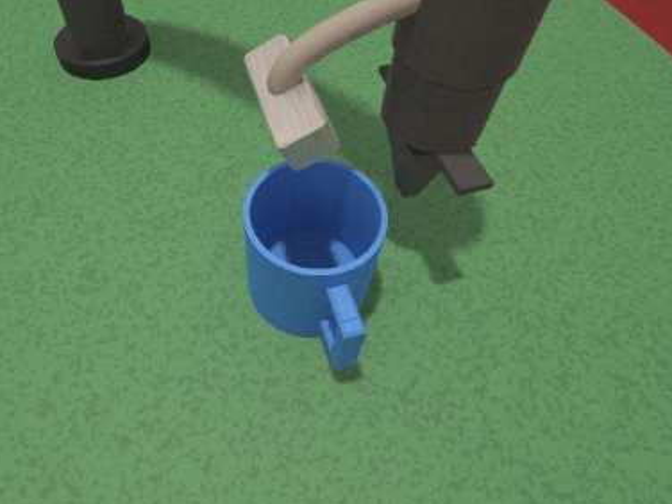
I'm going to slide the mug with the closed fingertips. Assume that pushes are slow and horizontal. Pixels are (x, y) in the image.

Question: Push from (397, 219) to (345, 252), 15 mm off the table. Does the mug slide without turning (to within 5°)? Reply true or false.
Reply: true
